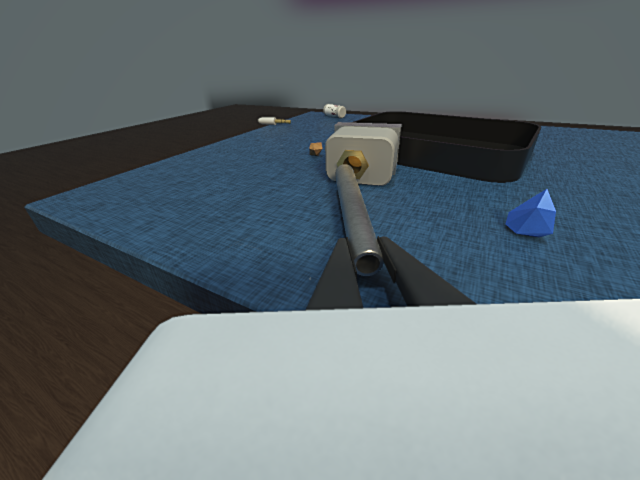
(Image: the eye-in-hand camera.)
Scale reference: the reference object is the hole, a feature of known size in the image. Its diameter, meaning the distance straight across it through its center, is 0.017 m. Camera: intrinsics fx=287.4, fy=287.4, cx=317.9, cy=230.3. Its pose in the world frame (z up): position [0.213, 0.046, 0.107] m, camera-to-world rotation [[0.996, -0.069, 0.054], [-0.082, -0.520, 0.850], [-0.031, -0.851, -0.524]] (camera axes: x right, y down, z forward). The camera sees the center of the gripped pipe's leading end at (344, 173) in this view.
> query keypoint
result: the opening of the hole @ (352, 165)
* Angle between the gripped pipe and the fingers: 9.9°
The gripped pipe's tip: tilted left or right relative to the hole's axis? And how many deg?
Left, 19.2°
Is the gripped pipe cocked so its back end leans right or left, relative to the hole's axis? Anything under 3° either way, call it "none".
Right
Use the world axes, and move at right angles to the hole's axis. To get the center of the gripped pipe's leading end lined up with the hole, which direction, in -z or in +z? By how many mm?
+z, 4 mm
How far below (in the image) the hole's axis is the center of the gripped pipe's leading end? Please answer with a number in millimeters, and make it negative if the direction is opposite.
4
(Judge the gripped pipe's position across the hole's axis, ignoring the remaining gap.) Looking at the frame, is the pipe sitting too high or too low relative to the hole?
Too low
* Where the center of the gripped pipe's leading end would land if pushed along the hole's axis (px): (347, 168)
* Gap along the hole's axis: 12 mm
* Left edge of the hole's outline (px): (343, 164)
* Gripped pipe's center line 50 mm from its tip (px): (350, 197)
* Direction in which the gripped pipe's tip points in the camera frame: [-0.02, -0.53, 0.85]
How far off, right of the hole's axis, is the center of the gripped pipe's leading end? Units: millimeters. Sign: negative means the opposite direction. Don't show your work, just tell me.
-4
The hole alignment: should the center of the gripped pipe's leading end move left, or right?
Right
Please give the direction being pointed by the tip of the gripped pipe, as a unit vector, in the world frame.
[0.07, 1.00, 0.01]
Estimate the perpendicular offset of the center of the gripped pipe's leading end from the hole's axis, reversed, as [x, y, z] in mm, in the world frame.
[3.9, -1.7, 3.5]
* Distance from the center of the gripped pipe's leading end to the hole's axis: 6 mm
